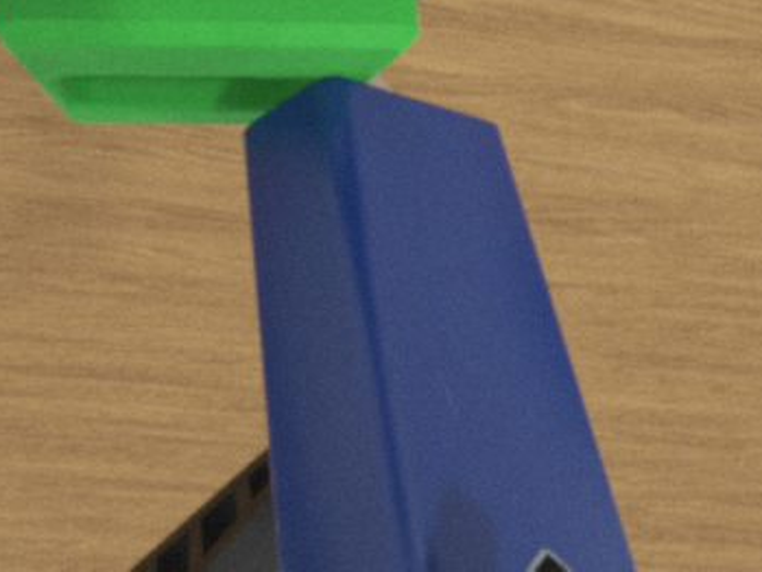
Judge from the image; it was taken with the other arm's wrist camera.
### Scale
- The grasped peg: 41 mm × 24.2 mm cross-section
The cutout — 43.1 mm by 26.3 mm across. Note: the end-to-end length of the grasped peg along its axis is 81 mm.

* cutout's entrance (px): [193, 96]
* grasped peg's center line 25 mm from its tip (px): [400, 277]
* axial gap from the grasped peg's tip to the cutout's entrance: 4.5 mm
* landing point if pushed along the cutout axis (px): [368, 99]
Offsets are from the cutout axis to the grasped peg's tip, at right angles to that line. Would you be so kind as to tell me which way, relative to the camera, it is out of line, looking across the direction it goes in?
Away from the camera
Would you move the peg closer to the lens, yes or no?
Yes
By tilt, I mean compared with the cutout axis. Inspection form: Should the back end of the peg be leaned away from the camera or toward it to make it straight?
The back end should be leaned 15° away from the camera.
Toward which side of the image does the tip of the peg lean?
Left
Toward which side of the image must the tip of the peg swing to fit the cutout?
Right
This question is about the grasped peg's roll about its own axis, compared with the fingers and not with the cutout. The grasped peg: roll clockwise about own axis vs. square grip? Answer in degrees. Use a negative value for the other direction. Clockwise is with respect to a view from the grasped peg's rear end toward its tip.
31
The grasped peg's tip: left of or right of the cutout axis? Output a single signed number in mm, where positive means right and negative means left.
29.8
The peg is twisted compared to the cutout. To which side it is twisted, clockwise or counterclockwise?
Clockwise
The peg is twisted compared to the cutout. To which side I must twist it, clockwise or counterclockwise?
Counterclockwise
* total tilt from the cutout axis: 15°
